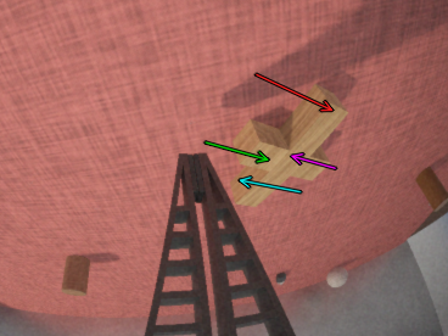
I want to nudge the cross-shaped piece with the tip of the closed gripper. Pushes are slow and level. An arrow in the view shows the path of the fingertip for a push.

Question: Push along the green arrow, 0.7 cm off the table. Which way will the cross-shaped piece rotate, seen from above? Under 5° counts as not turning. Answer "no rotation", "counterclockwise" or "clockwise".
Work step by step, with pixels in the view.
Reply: The push goes from (205, 142) to (267, 159).
In the view, it goes mostly right.
The center of mass is at (284, 153).
The push's line passes below the center of mass.
Pushing right, below the center of mass, turns it counterclockwise.
Answer: counterclockwise
